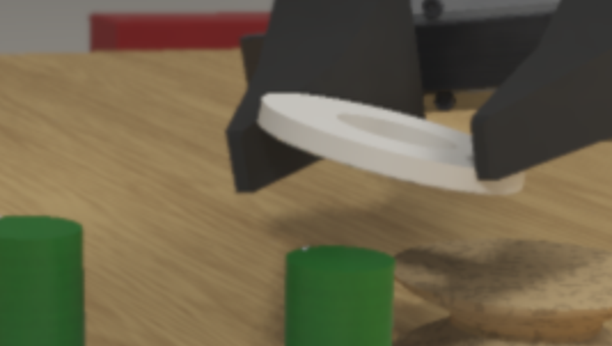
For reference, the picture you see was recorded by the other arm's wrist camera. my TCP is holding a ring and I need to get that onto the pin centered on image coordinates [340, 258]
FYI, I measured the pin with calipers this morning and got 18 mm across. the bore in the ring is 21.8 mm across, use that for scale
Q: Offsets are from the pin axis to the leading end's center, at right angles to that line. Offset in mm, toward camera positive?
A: -24.2 mm
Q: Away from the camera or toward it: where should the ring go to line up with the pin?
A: Toward it
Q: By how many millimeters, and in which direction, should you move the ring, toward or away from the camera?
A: 24.2 mm toward the camera
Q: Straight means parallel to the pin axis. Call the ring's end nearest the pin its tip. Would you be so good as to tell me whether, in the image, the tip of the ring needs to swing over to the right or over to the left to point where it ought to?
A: It needs to swing 11° over to the right.
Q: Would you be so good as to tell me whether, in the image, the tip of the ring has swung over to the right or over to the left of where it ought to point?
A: It has swung 11° over to the left.
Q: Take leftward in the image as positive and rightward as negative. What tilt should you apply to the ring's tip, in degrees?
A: -11°
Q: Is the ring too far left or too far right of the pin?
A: right
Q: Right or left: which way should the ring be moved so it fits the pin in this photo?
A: left
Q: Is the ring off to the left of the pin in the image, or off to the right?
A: It's off to the right.
